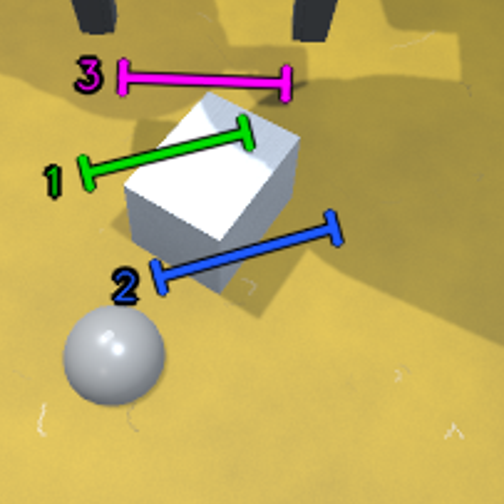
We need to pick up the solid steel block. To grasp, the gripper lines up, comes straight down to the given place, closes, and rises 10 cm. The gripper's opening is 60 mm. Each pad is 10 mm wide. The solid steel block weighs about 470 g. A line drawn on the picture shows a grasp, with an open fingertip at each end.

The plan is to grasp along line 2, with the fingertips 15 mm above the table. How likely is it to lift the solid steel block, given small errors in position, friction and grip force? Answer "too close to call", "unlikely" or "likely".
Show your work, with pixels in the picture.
Open fingertips: (159, 277) and (333, 228)
Way in: clear.
The fingers overlap it by 19 mm from their tips.
They only catch its edge, so the first finger pushes it aside.
Answer: unlikely
